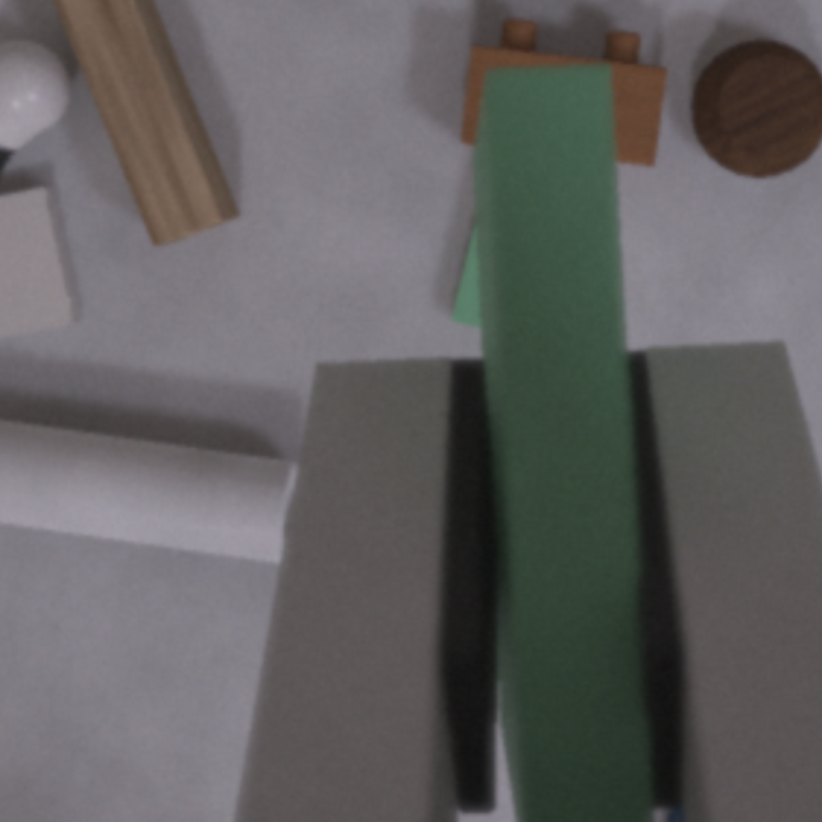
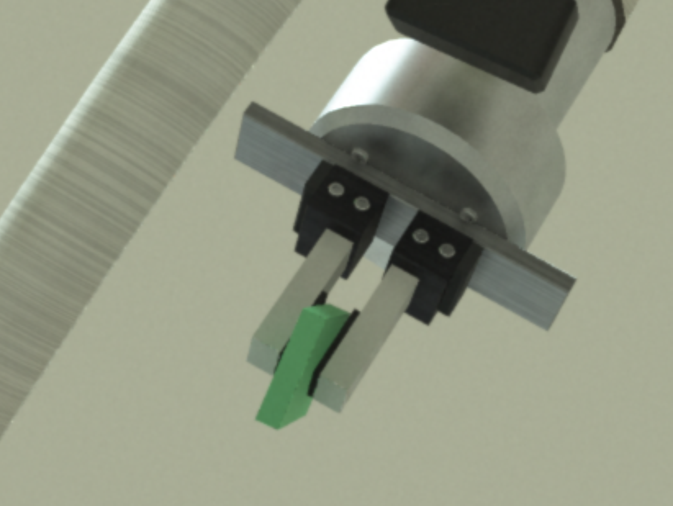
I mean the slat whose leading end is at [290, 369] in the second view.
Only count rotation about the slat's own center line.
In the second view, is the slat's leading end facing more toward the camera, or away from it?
Toward
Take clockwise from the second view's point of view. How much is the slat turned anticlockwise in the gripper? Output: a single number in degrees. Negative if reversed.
5
